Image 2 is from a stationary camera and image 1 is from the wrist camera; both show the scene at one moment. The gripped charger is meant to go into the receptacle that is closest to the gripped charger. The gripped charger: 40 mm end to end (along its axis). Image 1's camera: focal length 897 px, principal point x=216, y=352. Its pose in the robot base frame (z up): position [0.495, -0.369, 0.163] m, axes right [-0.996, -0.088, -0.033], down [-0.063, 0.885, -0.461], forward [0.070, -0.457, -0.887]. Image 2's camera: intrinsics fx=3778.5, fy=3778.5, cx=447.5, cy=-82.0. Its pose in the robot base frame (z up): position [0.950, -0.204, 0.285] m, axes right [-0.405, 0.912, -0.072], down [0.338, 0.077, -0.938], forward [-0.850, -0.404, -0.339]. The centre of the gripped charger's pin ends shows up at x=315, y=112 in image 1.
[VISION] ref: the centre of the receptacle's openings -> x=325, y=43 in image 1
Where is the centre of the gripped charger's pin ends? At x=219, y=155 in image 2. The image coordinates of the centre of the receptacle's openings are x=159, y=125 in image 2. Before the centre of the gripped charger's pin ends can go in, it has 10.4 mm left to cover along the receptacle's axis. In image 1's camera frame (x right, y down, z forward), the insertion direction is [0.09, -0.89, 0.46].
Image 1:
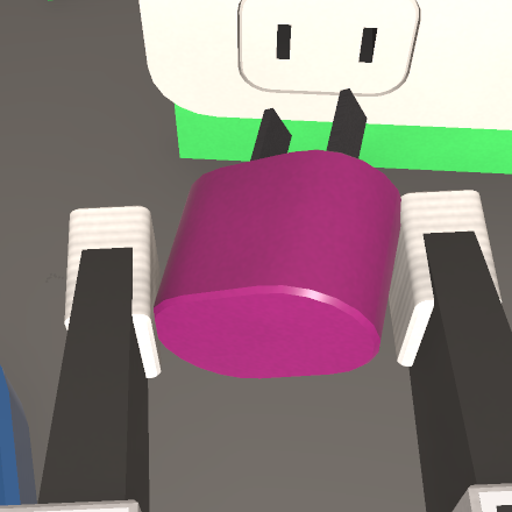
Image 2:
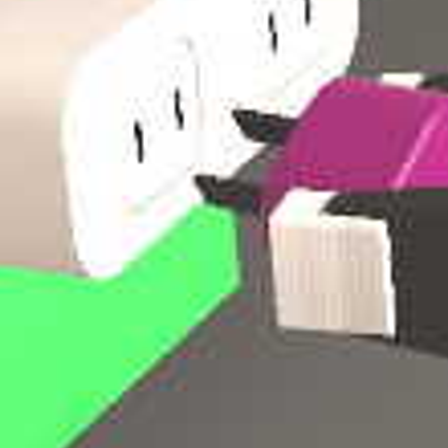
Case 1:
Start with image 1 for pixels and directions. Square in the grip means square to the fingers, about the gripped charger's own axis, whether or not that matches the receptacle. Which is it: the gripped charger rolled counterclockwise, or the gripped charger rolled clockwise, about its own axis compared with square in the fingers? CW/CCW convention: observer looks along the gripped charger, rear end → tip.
counterclockwise
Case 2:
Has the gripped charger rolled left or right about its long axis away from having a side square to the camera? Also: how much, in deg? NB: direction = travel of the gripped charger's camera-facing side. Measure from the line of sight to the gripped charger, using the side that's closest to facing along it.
36 degrees left
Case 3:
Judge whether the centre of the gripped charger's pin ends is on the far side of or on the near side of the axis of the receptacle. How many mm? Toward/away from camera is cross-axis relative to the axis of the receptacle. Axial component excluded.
3.4 mm to the far side
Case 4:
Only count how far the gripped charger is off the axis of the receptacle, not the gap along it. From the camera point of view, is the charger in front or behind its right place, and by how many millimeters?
Behind, 3.4 mm
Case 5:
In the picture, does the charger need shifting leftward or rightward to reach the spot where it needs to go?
It needs shifting rightward.
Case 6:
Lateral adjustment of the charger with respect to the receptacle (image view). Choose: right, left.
Right
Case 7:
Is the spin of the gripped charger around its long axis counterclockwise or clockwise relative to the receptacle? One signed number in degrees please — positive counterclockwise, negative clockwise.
30
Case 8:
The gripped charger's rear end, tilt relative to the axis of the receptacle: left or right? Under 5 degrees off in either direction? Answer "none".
left
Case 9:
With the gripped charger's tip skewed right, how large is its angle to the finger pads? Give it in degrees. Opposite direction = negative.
15
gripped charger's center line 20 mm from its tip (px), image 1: x=289, y=218
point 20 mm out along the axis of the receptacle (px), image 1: x=321, y=147
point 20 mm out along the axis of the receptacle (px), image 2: x=276, y=138
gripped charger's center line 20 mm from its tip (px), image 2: x=328, y=176
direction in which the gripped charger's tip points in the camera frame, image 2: [-0.84, -0.12, 0.53]
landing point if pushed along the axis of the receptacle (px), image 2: x=158, y=148
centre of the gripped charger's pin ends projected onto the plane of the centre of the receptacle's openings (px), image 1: x=318, y=60
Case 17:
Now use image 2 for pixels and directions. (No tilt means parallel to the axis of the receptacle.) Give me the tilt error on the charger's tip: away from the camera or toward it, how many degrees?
Away from the camera, 8°
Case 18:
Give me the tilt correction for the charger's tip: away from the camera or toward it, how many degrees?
Toward the camera, 8°
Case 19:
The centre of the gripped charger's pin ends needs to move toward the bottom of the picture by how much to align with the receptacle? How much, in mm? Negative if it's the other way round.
-3.5
